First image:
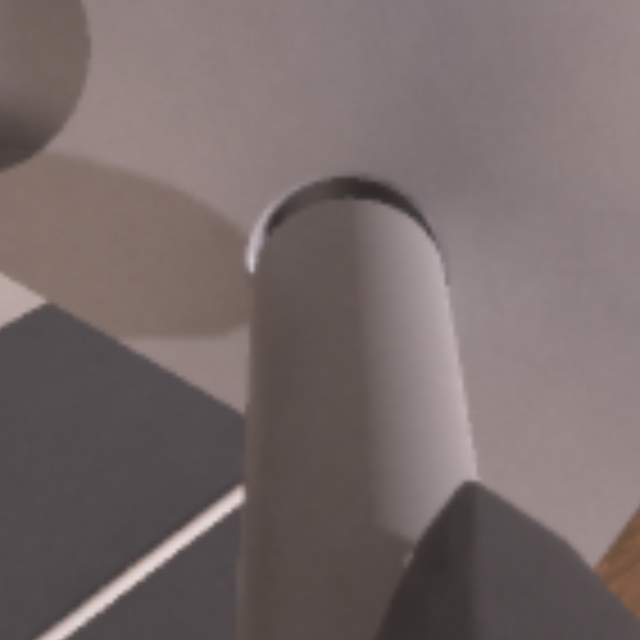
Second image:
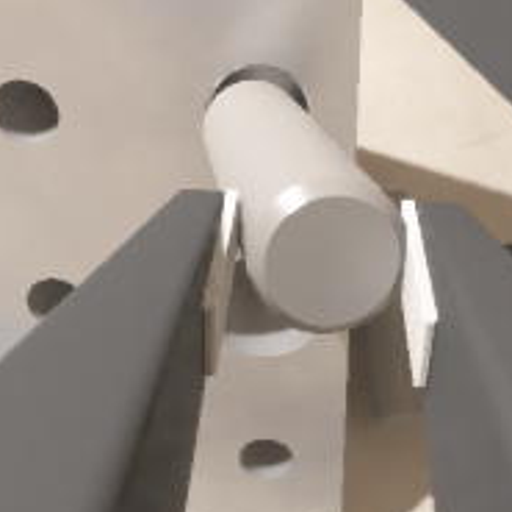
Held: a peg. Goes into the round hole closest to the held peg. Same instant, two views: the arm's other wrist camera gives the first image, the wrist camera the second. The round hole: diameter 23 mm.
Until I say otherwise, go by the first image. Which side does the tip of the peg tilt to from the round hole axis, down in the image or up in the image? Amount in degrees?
16.5° up
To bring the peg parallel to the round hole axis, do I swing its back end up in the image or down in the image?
Up
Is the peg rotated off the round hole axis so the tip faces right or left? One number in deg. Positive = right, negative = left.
-4.7
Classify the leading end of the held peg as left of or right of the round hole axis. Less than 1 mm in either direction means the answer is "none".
none
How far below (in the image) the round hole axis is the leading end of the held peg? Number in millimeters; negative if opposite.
-0.8
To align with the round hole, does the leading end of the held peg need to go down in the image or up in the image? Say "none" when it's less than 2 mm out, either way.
none
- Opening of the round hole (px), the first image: [346, 270]
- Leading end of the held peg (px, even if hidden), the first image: [347, 276]
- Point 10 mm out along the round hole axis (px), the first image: [341, 287]
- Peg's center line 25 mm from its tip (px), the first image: [354, 389]
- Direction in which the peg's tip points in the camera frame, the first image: [0.00, -0.68, 0.73]
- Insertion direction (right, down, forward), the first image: [0.08, -0.45, 0.89]
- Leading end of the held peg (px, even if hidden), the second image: [252, 128]
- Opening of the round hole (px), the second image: [258, 115]
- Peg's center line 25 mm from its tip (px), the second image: [268, 155]
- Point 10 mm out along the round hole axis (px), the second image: [255, 133]
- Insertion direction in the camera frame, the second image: [0.05, -0.51, 0.86]
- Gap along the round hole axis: 7.6 mm
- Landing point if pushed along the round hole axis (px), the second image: [254, 114]
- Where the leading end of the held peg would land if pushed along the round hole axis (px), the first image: [351, 264]
